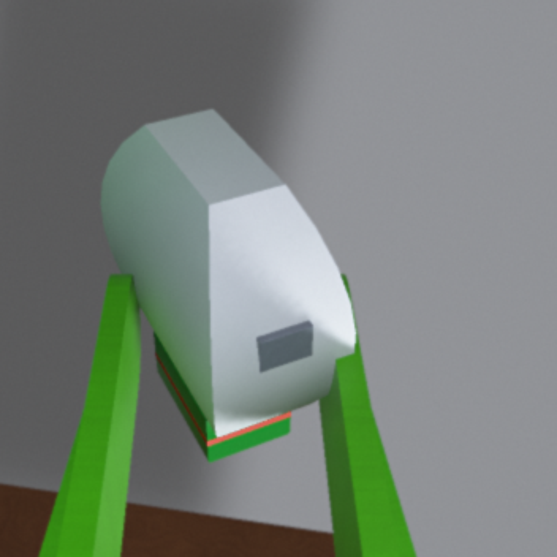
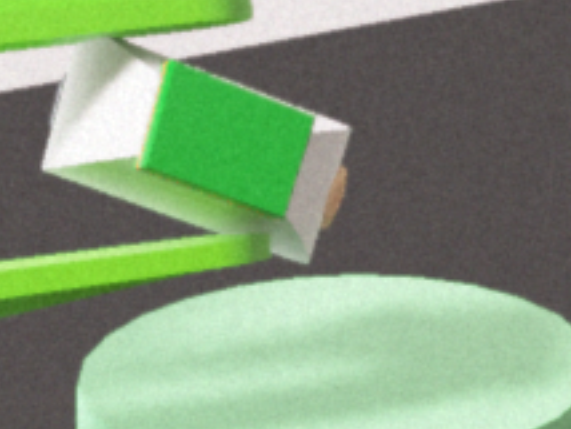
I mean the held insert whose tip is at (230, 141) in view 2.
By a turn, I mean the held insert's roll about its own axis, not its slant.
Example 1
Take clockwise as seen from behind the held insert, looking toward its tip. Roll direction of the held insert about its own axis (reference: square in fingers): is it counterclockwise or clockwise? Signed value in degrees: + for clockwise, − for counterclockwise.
-24

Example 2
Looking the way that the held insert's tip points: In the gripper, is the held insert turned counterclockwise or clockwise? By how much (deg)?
Counterclockwise, 24°

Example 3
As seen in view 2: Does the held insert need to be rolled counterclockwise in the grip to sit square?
Yes
